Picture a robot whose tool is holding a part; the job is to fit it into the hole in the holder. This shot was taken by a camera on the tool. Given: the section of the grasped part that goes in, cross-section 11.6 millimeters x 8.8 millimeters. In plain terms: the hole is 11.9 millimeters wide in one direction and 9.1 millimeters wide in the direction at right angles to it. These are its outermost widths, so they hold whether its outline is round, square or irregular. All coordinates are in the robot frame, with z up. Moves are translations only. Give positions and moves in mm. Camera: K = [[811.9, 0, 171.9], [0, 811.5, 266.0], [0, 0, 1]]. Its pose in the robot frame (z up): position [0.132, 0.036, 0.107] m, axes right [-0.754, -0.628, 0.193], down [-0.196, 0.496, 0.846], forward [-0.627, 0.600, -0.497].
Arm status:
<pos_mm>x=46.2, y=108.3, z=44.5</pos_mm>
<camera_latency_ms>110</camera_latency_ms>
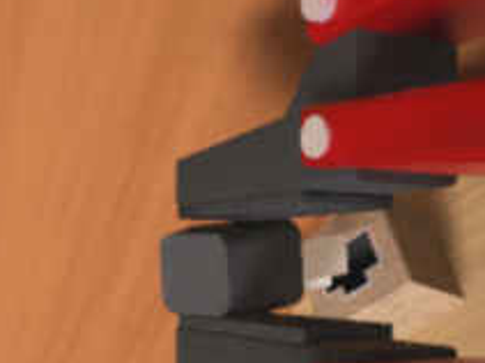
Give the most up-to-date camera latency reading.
110 ms
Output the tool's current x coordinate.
46.2
